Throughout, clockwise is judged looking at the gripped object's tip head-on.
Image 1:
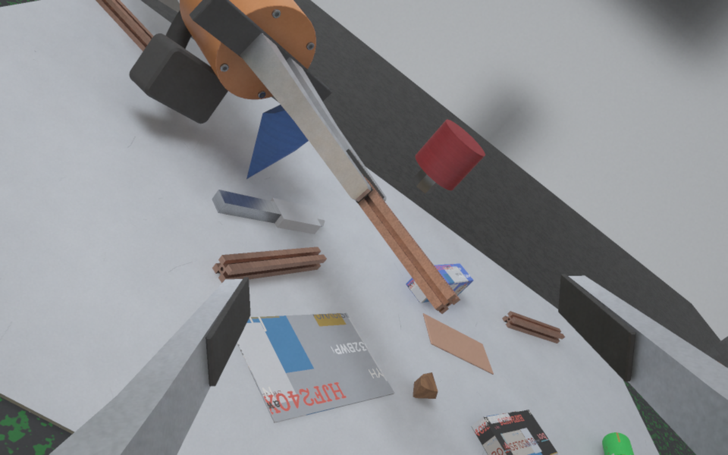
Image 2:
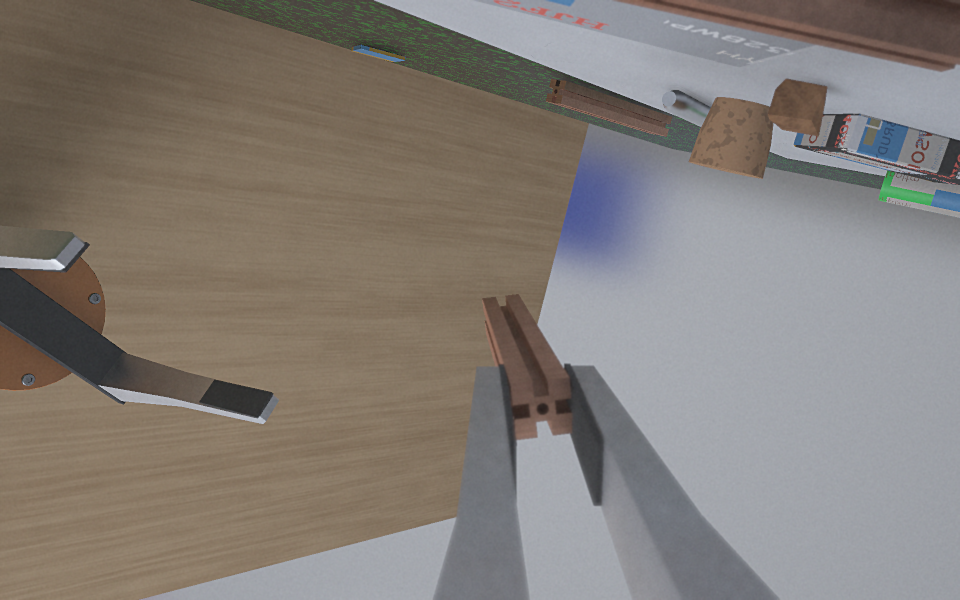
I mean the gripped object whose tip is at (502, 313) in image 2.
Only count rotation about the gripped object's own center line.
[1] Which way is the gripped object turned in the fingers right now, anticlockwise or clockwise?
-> clockwise
